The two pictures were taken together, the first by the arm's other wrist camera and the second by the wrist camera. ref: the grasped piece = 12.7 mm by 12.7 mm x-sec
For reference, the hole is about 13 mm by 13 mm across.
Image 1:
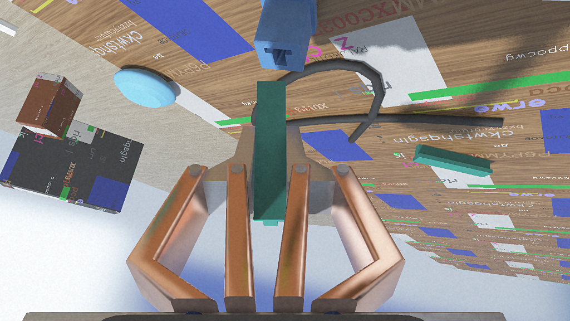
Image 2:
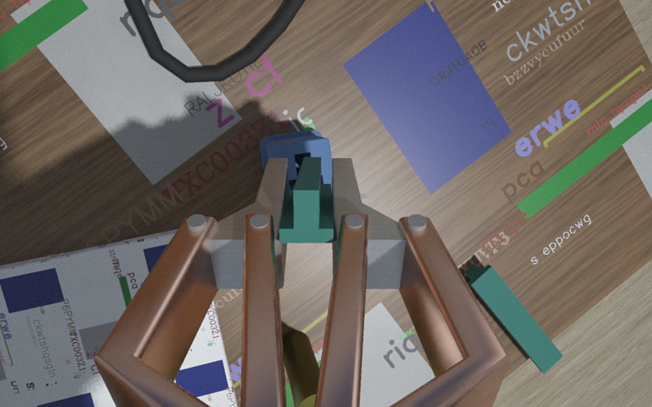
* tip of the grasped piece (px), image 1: (271, 88)
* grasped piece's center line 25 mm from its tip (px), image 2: (310, 188)
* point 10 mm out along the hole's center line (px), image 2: (309, 173)
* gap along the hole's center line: 17.1 mm
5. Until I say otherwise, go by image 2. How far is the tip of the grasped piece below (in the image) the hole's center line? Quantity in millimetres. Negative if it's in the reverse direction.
-0.1
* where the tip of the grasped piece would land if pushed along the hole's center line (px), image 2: (304, 170)
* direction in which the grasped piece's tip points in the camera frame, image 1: [0.00, -0.93, 0.36]
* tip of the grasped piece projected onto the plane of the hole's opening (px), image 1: (279, 57)
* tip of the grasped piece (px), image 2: (312, 175)
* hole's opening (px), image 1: (279, 57)
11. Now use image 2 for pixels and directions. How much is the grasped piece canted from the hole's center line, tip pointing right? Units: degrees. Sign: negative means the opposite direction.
12
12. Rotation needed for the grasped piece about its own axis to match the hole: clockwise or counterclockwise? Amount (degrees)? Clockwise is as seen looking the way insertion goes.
7° counterclockwise
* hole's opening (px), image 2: (304, 170)
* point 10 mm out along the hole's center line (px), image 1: (275, 75)
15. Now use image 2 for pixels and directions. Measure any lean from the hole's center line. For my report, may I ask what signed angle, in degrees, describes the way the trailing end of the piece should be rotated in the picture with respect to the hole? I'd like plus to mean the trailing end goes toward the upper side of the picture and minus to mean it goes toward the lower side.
+2°
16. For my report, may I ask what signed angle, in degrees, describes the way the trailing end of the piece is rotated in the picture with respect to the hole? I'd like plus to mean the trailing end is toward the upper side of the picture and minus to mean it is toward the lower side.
-2°
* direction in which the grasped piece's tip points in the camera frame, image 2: [0.00, -0.21, 0.98]
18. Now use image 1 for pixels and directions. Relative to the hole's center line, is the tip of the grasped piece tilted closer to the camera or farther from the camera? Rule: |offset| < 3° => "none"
farther
